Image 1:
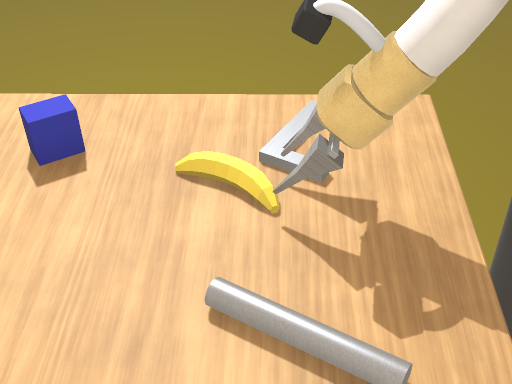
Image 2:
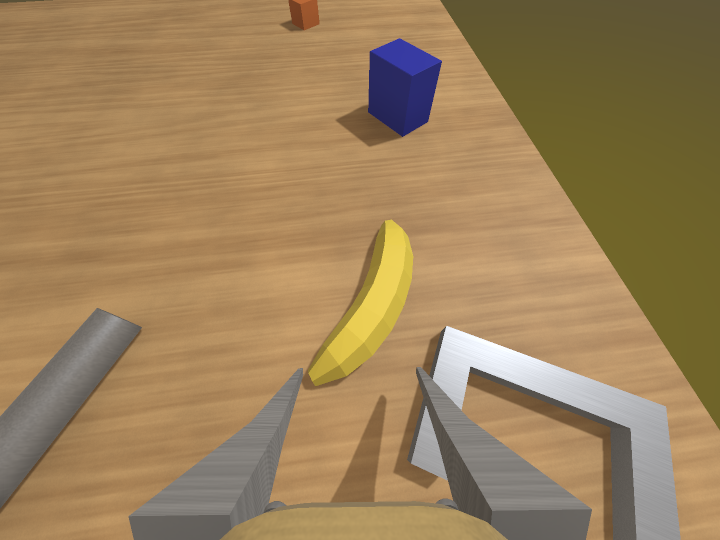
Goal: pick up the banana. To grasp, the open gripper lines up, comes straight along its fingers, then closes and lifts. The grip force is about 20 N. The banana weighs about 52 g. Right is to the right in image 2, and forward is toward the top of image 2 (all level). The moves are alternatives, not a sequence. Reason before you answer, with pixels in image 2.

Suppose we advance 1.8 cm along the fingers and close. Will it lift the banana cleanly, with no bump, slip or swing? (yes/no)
Open fingertips: (309, 353) and (409, 352)
Their height above the table: 1.4 cm
Way in: clear.
The fingers overlap it by 1.0 cm from their tips.
They meet a corner or a slope.
That's too steep for friction to hold.
Answer: no

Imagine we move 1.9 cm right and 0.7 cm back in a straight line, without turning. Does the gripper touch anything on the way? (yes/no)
Path of the gripper's tip: (359, 370) to (396, 385)
Height above the table: 2.7 cm to 2.7 cm
Nothing is in the way.
Answer: no

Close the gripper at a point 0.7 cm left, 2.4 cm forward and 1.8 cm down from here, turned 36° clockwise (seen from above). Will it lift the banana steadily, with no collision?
Open fingertips: (312, 308) and (389, 363)
Their height above the table: 0.9 cm
Way in: clear.
The fingers overlap it by 1.8 cm from their tips.
Width at the pads: 2.8 cm
Once gripped, the pads press on it about 5° from head-on.
Weight: about 52 g
Center of mass: (376, 294)
The pads can hold that.
Answer: Yes.

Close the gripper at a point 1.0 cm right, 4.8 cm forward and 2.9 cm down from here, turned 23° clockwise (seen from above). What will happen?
Open fingertips: (336, 289) and (415, 319)
Their height above the table: -0.1 cm
Way in: a finger hits the table at (416, 324).
Answer: A finger hits the table on the way in.

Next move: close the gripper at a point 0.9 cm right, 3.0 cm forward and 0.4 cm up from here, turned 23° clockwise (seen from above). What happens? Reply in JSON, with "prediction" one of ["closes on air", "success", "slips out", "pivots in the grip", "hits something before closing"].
Open fingertips: (328, 294) and (427, 332)
Their height above the table: 3.2 cm
Way in: clear.
Between the pads: nothing. They close 0.6 cm short of it.
Answer: {"prediction": "closes on air"}

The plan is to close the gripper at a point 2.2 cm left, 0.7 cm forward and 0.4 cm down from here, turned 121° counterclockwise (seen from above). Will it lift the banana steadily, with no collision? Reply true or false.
Open fingertips: (296, 314) and (346, 410)
Their height above the table: 2.4 cm
Way in: clear.
Between the pads: nothing. They close 0.4 cm to the side of it.
Answer: false
